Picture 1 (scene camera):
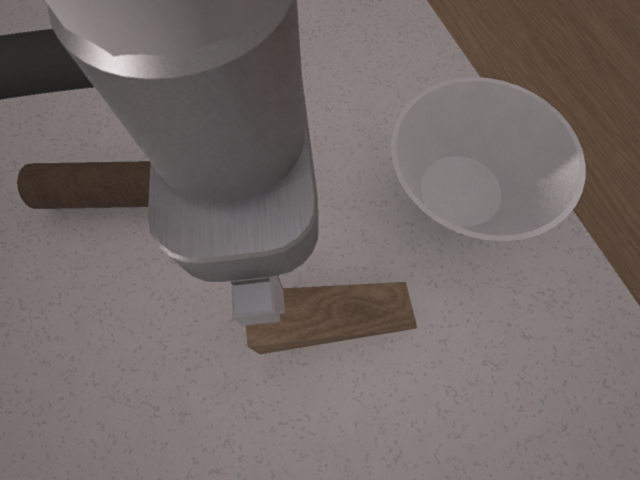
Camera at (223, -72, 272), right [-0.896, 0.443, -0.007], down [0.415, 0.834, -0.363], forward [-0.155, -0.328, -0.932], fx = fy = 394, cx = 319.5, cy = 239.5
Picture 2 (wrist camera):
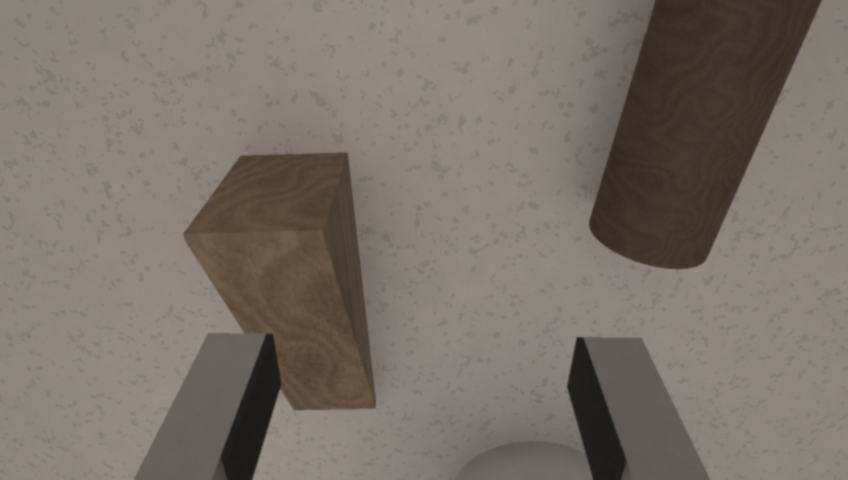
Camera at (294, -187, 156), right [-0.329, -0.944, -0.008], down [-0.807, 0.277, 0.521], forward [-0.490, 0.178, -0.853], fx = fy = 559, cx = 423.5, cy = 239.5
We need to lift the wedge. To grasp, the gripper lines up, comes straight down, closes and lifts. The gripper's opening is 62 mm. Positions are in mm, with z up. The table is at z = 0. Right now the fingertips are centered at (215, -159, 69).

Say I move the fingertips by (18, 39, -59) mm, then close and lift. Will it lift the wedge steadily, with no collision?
Yes
